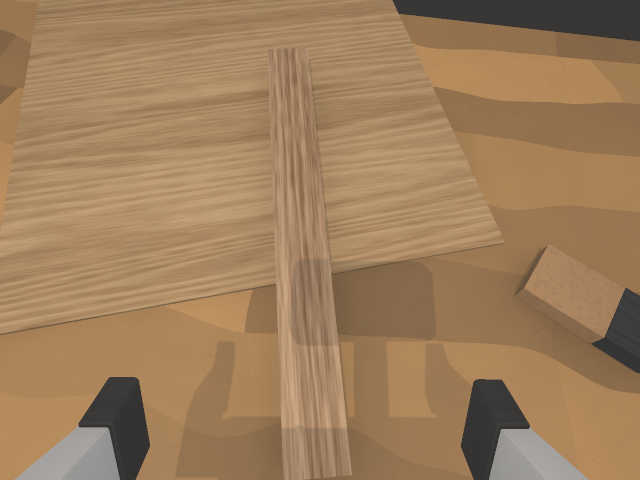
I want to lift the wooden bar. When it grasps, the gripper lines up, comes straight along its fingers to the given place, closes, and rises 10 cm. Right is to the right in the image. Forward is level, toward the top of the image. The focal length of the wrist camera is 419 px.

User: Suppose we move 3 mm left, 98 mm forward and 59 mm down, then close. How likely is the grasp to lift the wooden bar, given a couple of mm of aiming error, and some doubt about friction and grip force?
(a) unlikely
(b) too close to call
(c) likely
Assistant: a

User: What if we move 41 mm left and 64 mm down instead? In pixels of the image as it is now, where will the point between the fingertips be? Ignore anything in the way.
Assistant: [210, 428]

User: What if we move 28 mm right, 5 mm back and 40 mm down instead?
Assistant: [381, 438]

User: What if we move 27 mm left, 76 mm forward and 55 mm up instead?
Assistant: [208, 77]
